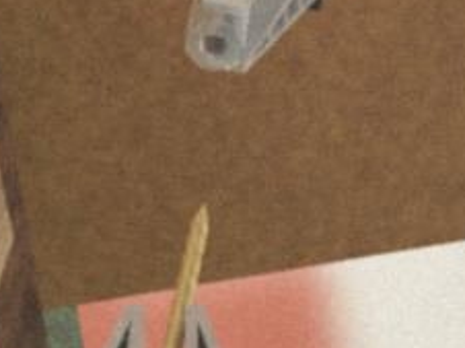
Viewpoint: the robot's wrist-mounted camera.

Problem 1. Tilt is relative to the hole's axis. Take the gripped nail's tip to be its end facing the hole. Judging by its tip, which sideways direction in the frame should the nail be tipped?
Left
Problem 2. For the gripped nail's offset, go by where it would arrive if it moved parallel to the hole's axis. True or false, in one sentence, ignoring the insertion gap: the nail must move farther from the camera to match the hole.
True, it must move farther from the camera.
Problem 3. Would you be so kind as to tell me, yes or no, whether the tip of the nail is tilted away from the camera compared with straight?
No
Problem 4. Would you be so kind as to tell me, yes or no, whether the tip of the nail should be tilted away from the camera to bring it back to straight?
Yes
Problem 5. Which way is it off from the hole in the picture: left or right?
Right
